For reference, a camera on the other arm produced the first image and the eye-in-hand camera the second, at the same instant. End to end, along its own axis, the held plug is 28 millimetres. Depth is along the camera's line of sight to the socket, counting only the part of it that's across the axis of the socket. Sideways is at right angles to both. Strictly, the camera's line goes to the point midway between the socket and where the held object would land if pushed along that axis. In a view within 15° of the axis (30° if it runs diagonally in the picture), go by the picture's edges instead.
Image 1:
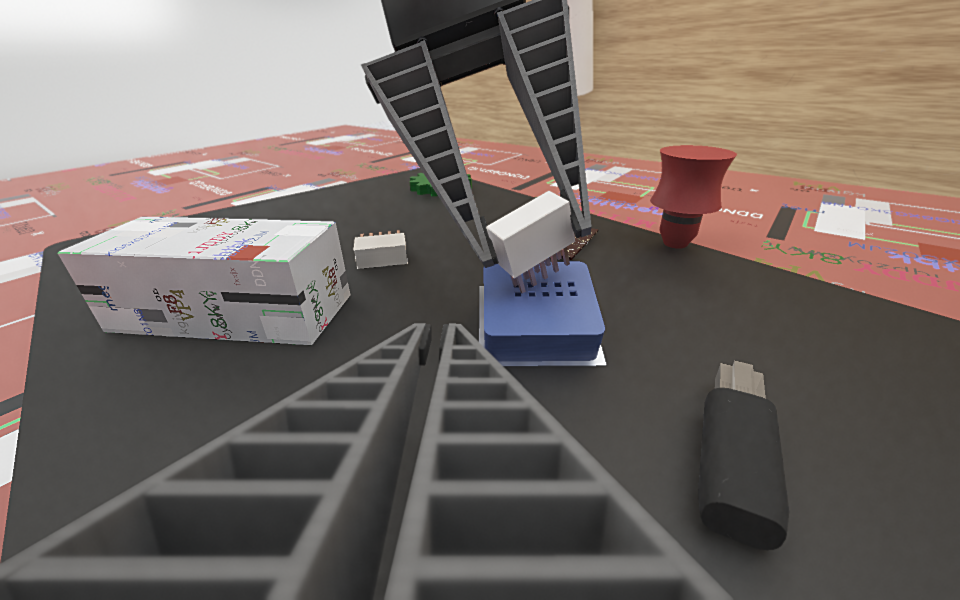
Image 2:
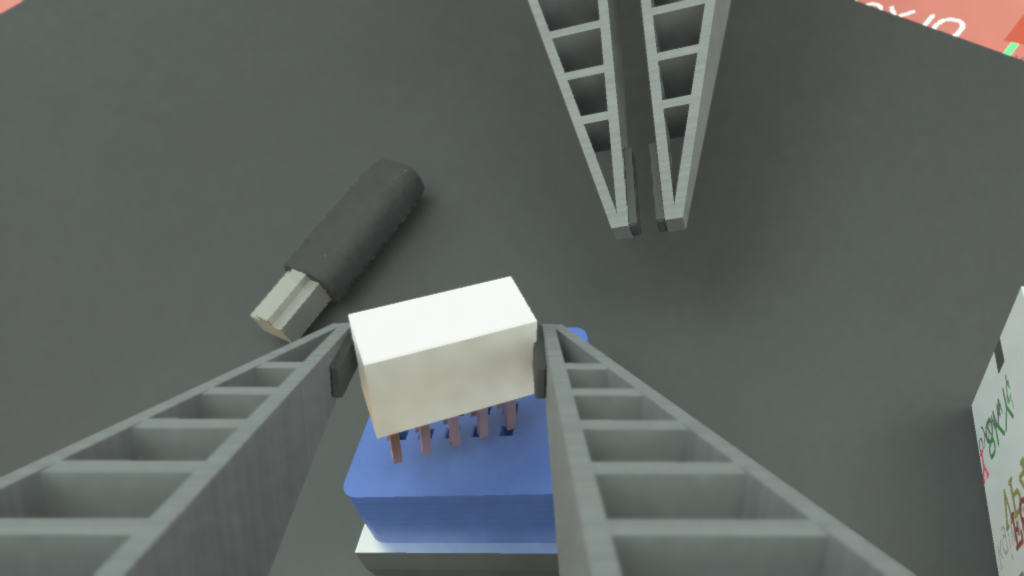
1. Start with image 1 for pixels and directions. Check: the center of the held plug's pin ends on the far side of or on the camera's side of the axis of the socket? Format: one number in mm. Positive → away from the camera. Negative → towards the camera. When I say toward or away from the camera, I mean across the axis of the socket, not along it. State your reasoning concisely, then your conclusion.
Image 1: leading end at [541, 274], socket at [545, 289]
Image 2: leading end at [450, 431], socket at [455, 420]
Let g be the gap along the axis, d the offset away from image 1's camera, and s the offset to the right in image 1
s ≈ -2.0 mm
In image 1 it looks 5.3 mm out along the axis: 0.75 g + 0.67 d + 0.01 s = 5.3
In image 2 it looks -1.3 mm out along the axis: 0.71 g - 0.54 d + 0.46 s = -1.3
Solving: g = 3.0 mm, d = 4.6 mm
Final answer: 4.6

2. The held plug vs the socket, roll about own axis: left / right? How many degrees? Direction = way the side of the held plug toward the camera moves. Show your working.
Across its leading end, its midline runs from [517, 289] to [564, 260]
Matched to the socket, that would run from [513, 280] to [570, 268]
So it's rolled about 29° right
Final answer: right, 29°

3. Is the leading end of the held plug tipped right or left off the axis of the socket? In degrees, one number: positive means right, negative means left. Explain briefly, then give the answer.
Leading end at [541, 274]
20 mm back along its center line: [531, 231]
If it were straight, that would be at [546, 230]
The difference has a component of 14.6 px left
At about 2.92 px/mm, that's 14.6 / 2.92 = 5.0 mm
Its back end leans asin(5.0 / 20) = 14° that way, so its leading end points right
Final answer: 14

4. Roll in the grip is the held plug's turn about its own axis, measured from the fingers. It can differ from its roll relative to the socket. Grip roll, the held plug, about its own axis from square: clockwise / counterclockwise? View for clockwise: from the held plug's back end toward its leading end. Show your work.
Across its leading end, its midline runs from [517, 289] to [564, 260]
Square in the fingers, that would run from [513, 283] to [569, 265]
So it's rolled about 21° counterclockwise
Final answer: counterclockwise

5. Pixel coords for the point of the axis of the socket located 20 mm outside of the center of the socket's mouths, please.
[550, 245]

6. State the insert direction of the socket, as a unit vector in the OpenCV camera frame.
[0.03, 0.72, 0.69]

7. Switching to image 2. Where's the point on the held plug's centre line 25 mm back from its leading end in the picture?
[443, 328]

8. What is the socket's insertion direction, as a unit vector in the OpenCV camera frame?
[0.24, 0.76, 0.60]

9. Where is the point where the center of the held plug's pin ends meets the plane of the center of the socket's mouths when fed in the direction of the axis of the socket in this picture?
[455, 442]

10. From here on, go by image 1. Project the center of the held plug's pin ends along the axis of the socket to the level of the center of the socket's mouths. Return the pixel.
[540, 280]
